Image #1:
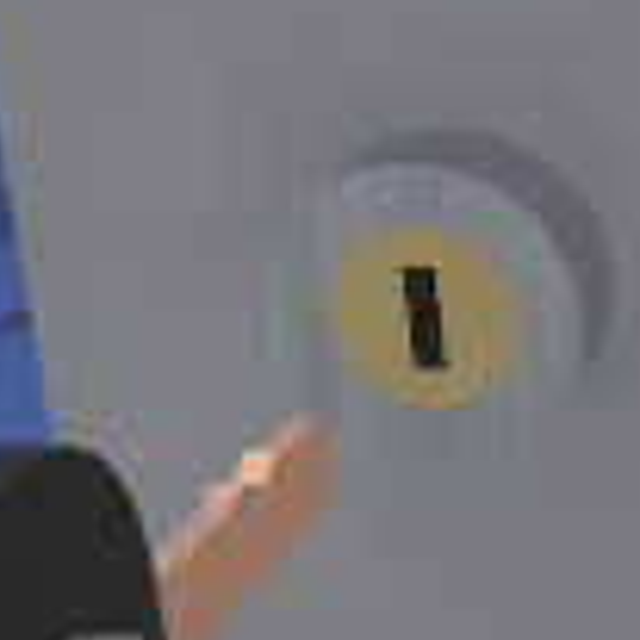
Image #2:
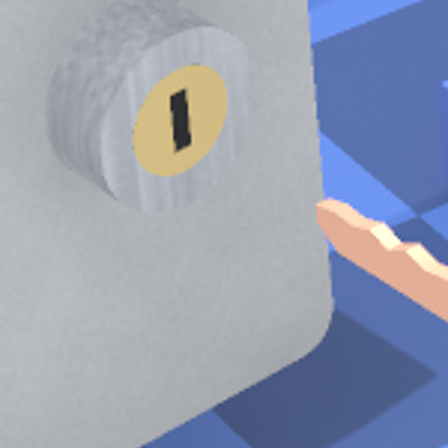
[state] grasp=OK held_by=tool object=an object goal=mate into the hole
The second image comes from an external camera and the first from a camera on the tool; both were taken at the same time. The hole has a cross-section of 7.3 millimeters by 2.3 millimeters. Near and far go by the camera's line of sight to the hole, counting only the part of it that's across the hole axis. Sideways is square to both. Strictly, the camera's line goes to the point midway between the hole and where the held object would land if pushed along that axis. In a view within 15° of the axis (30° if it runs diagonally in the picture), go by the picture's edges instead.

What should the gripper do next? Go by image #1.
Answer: It's lined up and straight, so slide it straight in.
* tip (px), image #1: (314, 435)
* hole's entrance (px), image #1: (424, 317)
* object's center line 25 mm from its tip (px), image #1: (162, 598)
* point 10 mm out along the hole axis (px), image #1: (381, 364)
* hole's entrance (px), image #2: (180, 120)
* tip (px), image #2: (323, 209)
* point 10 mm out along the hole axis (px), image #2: (240, 157)
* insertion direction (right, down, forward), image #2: [-0.60, -0.39, 0.70]
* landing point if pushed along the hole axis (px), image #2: (180, 120)
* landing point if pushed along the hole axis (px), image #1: (424, 317)
